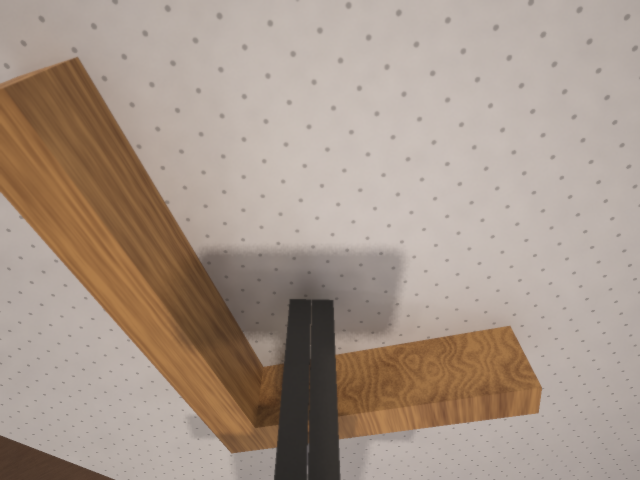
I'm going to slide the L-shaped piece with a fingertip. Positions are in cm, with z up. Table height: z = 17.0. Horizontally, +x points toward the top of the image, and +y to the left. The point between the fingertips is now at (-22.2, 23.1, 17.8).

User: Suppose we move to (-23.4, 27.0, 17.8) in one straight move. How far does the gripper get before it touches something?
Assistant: About 2.3 cm

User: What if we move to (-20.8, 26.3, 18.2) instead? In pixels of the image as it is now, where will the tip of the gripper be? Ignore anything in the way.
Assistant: (215, 299)
